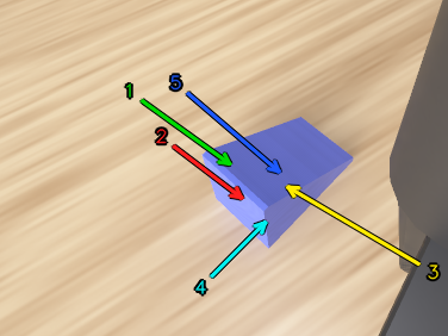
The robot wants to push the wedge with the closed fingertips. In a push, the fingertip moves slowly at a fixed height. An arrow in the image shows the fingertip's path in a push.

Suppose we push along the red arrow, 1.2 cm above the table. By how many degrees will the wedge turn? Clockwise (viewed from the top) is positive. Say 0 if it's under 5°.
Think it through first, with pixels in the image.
The push goes from (174, 146) to (241, 197).
In the image, it goes mostly right.
The center of mass is at (273, 177).
The push's line passes below the center of mass.
Pushing right, below the center of mass, turns it counterclockwise.
Answer: -30
